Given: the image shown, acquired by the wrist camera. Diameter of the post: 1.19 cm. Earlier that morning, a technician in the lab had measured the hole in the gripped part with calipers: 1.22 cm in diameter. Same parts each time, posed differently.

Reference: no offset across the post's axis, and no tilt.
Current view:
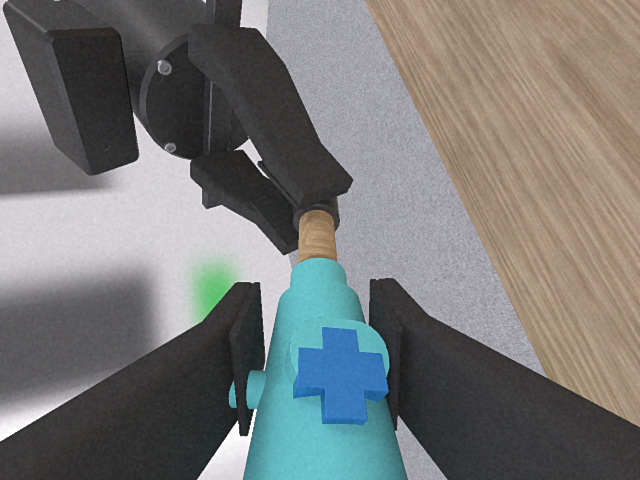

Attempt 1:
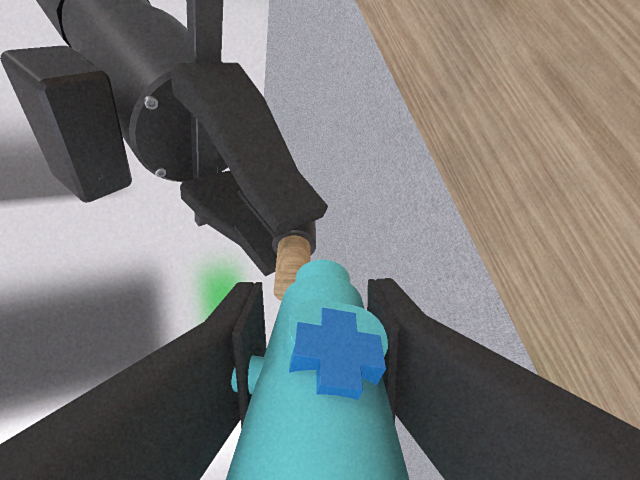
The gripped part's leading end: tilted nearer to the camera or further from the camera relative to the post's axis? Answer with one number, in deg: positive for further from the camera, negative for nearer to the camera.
9
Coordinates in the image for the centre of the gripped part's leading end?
x=322, y=280
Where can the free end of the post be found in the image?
x=292, y=292
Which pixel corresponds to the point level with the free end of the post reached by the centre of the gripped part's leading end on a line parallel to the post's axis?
x=322, y=274
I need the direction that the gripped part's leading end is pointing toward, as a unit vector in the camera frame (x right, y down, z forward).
[0.02, -0.56, 0.83]
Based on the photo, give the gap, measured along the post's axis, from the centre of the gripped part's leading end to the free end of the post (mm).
2.3 mm

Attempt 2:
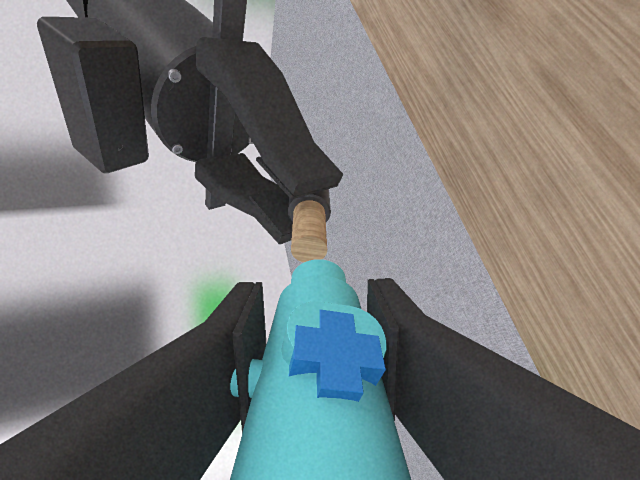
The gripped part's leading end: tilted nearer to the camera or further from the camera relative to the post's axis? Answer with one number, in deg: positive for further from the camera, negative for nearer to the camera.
5
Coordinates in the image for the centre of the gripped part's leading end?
x=318, y=279
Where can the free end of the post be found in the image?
x=309, y=250
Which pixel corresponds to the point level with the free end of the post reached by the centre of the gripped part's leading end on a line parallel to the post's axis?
x=317, y=250
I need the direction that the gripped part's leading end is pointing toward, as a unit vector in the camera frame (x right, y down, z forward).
[-0.01, -0.58, 0.82]
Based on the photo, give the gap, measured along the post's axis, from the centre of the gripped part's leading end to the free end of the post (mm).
12.7 mm

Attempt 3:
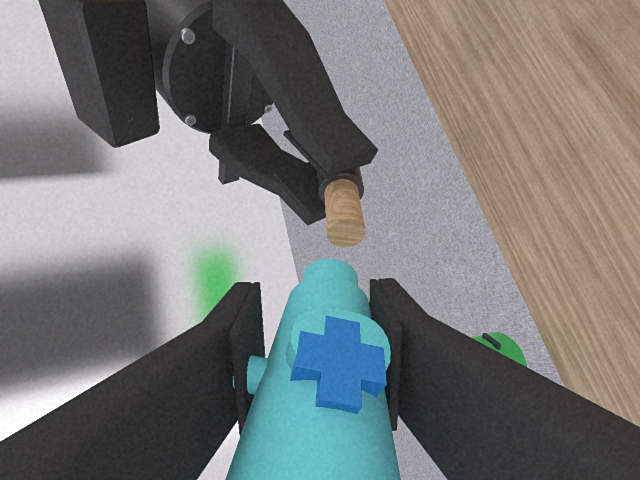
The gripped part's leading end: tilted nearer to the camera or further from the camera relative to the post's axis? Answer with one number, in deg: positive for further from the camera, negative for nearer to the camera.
9
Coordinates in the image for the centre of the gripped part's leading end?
x=330, y=278
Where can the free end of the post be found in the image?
x=346, y=234
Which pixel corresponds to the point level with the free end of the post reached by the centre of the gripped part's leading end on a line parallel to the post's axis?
x=328, y=247
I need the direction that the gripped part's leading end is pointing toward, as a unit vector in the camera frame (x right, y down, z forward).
[0.08, -0.62, 0.78]
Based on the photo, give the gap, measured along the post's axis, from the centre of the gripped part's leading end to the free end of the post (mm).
12.0 mm

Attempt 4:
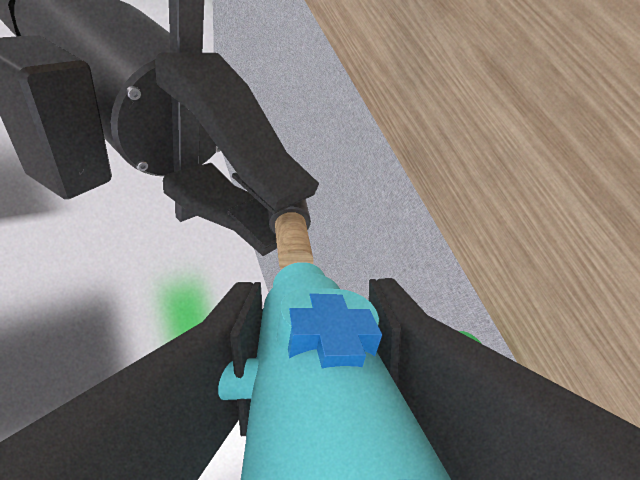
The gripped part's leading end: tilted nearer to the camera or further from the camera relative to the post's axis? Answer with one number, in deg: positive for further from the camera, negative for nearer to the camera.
16
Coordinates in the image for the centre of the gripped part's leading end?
x=299, y=284
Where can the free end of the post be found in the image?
x=296, y=262
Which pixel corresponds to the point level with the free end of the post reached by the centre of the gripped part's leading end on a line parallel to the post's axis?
x=294, y=252
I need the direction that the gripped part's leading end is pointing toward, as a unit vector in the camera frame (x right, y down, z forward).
[-0.18, -0.45, 0.87]
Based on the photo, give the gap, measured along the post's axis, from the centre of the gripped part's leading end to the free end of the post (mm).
13.5 mm

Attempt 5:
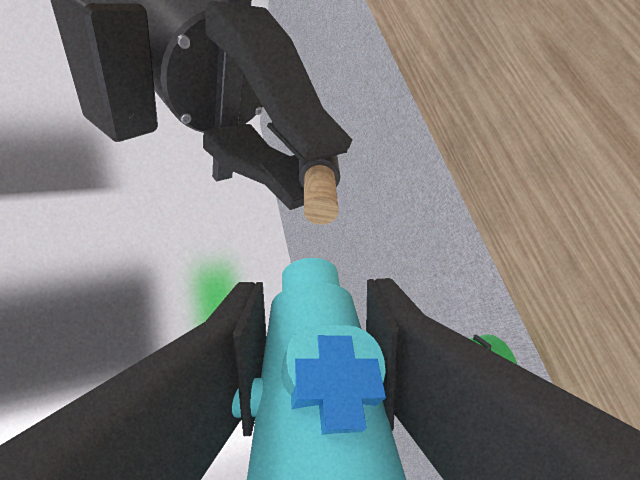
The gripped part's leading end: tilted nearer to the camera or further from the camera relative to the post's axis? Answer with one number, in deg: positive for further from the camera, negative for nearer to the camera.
-4
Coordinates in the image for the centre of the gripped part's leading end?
x=309, y=274
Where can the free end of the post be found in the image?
x=321, y=211
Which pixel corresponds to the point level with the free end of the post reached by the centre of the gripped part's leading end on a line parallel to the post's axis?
x=309, y=218
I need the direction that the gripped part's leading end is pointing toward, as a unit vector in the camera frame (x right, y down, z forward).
[-0.09, -0.74, 0.67]
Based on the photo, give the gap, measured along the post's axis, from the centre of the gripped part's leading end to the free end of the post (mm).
25.2 mm

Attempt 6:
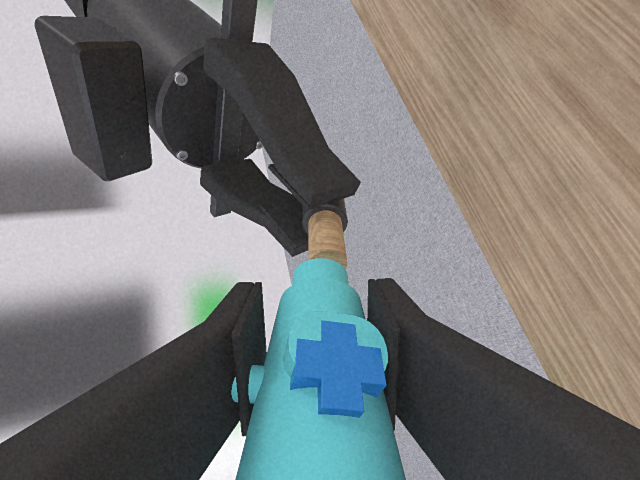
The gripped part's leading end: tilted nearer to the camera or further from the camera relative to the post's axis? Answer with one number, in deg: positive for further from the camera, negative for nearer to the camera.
0
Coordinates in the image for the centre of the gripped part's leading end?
x=320, y=277
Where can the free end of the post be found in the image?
x=327, y=265
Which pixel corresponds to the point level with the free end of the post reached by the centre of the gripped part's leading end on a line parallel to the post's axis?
x=319, y=265
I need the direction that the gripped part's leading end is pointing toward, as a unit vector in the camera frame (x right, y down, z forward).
[0.00, -0.65, 0.76]
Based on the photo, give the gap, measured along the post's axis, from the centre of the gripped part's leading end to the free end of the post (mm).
4.8 mm

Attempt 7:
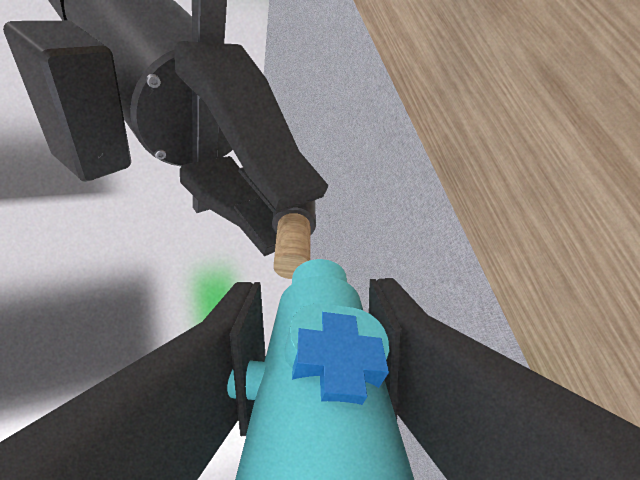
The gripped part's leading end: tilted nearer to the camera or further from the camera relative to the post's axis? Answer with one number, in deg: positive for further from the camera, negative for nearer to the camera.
6
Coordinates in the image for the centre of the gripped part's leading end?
x=319, y=279
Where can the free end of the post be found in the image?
x=292, y=267
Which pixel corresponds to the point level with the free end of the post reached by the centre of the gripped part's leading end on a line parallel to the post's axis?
x=318, y=259
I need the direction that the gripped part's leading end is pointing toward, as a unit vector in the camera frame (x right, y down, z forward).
[-0.02, -0.59, 0.80]
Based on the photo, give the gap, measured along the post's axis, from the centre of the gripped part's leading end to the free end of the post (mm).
7.9 mm
